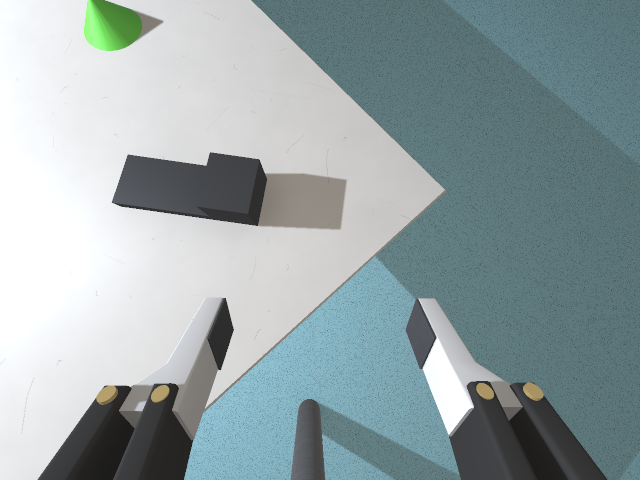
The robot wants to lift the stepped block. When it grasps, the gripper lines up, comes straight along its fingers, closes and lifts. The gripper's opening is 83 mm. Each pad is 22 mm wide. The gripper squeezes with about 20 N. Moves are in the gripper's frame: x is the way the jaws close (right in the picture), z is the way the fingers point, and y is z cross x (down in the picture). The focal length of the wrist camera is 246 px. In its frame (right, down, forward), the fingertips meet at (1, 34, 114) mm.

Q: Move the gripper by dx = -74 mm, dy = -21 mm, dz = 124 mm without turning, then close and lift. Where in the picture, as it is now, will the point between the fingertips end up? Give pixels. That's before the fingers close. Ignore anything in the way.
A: (228, 177)

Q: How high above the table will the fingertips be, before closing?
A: 40 mm

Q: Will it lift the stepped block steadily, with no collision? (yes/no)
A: yes
